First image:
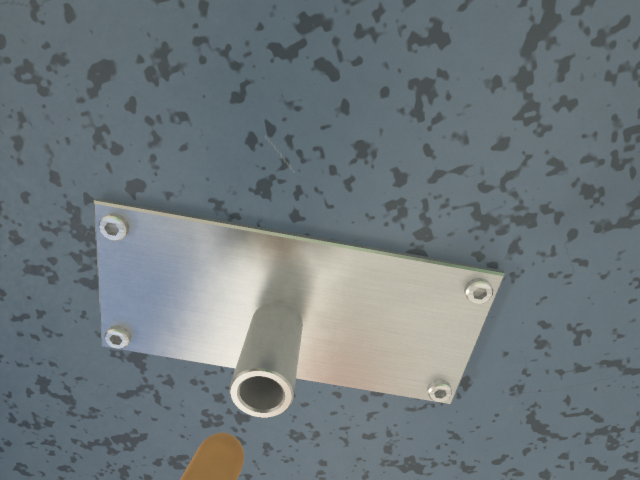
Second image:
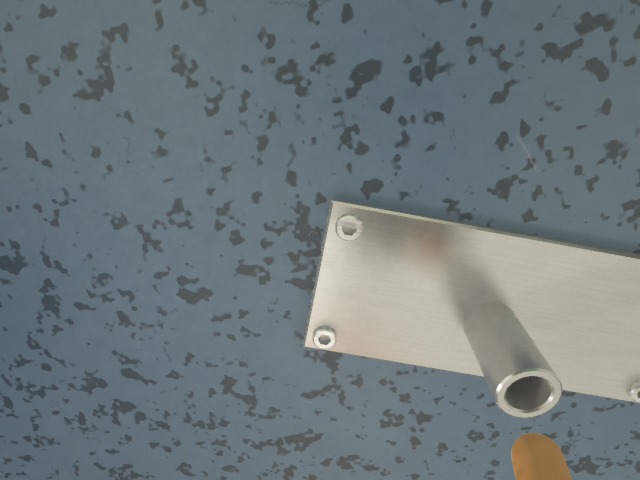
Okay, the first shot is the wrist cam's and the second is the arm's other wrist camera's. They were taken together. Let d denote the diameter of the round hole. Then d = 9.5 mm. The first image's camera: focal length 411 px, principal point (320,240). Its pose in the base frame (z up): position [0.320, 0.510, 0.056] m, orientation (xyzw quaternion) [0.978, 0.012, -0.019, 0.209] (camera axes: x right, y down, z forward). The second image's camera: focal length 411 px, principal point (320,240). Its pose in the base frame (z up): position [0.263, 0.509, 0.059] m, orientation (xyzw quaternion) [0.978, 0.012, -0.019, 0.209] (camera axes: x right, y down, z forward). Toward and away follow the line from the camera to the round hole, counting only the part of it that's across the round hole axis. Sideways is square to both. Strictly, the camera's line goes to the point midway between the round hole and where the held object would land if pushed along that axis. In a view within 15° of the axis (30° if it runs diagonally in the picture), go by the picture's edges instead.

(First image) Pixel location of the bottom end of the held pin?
(229,439)

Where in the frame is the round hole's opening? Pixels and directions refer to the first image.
(261,394)

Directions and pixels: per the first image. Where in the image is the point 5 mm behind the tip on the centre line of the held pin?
(217,462)

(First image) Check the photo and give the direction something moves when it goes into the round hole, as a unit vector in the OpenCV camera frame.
[0.04, -0.41, 0.91]

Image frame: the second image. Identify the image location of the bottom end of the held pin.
(531,439)

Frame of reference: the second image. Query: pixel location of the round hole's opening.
(529,394)

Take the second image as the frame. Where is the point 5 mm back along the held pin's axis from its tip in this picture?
(538,462)

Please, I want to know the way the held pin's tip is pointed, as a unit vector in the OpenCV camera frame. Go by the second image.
[0.22, -0.40, 0.89]

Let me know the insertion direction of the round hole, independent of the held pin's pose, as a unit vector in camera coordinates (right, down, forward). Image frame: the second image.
[0.04, -0.41, 0.91]

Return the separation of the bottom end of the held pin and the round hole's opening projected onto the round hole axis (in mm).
11.1 mm

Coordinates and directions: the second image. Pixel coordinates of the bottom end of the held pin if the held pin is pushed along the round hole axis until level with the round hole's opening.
(509,395)

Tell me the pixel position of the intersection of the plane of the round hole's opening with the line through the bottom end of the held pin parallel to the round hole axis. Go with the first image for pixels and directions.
(242,395)

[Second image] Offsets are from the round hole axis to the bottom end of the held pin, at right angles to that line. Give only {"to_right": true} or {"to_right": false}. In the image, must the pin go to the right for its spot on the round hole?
{"to_right": true}

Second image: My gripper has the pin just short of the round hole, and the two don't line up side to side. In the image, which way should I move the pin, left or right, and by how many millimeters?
Right, 3.6 mm

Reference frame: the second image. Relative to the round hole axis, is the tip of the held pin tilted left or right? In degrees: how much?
Right, 9.0°

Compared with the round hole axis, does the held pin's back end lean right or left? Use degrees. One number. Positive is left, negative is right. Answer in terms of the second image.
+9.0
